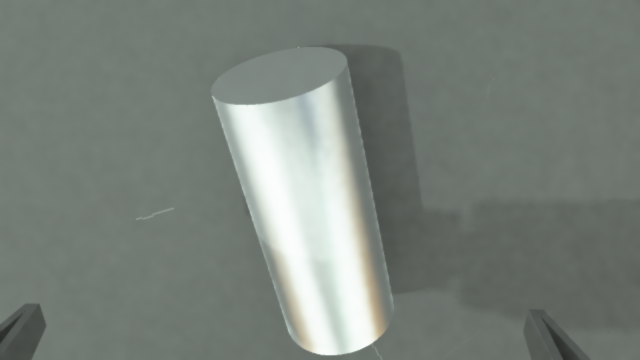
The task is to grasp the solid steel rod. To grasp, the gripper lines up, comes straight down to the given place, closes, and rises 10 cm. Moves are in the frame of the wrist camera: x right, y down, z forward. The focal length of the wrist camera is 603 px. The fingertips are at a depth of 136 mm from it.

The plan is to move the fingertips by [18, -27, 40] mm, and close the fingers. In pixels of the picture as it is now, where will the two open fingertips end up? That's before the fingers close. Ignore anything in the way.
[167, 192] and [539, 195]

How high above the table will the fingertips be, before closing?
14 mm

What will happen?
It's held firmly, and lifts cleanly.
